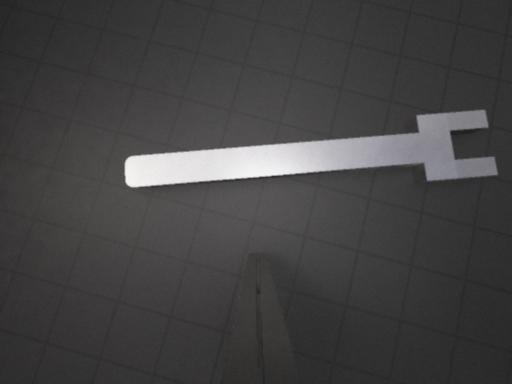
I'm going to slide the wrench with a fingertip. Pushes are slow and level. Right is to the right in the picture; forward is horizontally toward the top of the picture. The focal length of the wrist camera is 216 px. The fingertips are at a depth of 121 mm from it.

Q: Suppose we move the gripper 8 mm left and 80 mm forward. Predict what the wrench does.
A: It slides, and turns clockwise by about 20° (seen from above).

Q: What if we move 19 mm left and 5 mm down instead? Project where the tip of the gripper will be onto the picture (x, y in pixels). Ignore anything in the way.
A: (225, 253)

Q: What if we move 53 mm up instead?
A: (258, 287)

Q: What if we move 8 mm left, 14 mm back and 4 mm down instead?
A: (244, 278)
